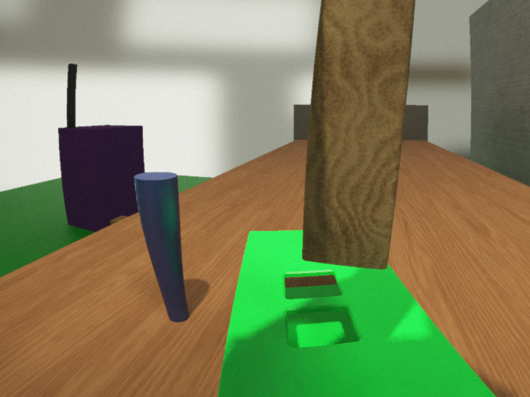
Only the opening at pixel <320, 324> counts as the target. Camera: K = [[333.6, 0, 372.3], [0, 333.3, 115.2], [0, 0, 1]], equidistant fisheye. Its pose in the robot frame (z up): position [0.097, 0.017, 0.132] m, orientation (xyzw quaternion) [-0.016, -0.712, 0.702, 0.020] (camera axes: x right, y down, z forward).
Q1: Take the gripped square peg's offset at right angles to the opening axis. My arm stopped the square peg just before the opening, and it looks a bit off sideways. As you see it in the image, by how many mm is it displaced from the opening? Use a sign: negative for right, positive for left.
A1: -10.1 mm
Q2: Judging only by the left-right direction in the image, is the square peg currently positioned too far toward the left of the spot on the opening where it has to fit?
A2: No
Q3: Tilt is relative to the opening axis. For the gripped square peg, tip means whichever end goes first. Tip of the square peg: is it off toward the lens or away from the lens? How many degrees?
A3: Away from the lens, 4°
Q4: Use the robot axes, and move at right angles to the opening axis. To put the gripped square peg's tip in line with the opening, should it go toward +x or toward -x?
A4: +x
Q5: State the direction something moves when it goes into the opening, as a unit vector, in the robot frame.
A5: [0.00, 0.00, -1.00]
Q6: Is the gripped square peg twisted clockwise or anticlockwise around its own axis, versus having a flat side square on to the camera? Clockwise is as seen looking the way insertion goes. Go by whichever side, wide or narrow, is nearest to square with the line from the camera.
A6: clockwise
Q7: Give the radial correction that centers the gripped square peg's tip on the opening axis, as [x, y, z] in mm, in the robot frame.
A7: [10.7, -8.1, 0.0]
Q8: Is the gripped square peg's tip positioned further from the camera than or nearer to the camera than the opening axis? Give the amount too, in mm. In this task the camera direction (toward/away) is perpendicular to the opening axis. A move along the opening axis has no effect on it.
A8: 8.9 mm nearer
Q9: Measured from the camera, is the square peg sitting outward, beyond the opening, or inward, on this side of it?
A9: Inward
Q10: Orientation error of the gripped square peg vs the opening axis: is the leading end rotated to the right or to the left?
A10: left
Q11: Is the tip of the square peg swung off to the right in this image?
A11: No.
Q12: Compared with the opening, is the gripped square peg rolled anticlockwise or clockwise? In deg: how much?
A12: 16° clockwise
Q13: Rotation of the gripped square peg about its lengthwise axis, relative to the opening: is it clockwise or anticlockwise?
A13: clockwise
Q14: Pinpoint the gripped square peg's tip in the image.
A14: [347, 247]
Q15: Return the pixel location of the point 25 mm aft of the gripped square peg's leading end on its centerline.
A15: [354, 169]
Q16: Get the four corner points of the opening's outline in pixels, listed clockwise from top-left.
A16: [286, 308], [346, 304], [360, 339], [289, 346]
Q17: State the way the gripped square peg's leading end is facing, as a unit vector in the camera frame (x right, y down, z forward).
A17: [-0.09, 0.99, 0.07]
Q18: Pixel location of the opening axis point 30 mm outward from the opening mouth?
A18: [316, 253]
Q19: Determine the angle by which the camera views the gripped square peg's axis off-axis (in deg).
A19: 63
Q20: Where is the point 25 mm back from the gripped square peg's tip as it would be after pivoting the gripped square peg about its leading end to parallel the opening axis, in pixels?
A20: [346, 167]
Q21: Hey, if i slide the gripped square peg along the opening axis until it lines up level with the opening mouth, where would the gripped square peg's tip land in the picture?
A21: [349, 337]
